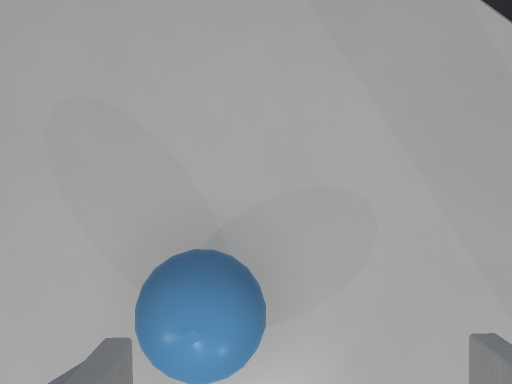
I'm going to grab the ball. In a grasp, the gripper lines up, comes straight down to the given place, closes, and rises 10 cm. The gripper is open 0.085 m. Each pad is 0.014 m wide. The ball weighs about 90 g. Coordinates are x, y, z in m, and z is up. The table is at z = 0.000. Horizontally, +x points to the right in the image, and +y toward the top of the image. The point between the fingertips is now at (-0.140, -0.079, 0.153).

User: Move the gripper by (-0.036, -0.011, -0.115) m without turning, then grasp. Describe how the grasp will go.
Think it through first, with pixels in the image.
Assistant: Open fingertips: (121, 296) and (291, 293)
Their height above the table: 0.038 m
Way in: clear.
The fingers overlap it by 0.028 m from their tips.
Width at the pads: 0.063 m
Once gripped, the pads press on it about 15° from head-on.
Weight: about 90 g
Center of mass: (201, 314), 0.011 m horizontally from the middle of where it's gripped
The pads can hold that.
Answer: It's held firmly, and lifts cleanly.
